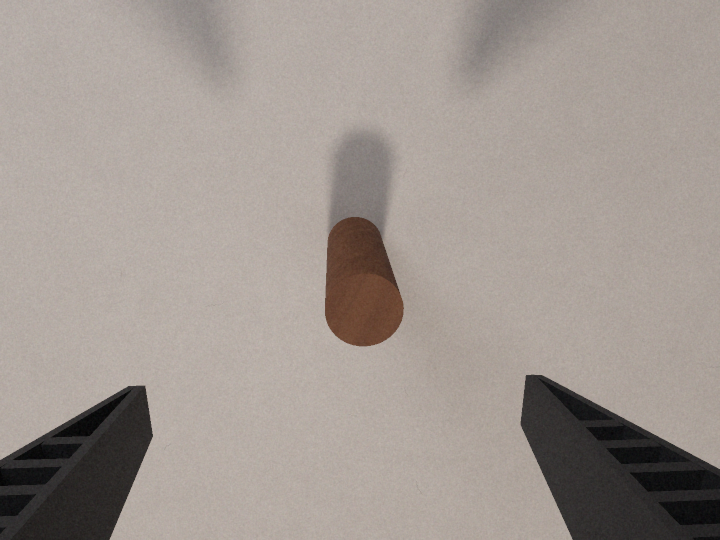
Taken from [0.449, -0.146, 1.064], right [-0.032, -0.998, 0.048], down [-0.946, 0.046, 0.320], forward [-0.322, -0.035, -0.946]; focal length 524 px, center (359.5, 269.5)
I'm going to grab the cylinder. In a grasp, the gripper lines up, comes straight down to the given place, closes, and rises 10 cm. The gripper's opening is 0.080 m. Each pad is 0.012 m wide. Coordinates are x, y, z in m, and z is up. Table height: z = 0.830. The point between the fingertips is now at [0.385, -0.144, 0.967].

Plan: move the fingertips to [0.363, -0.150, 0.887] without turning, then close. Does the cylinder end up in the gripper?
No.
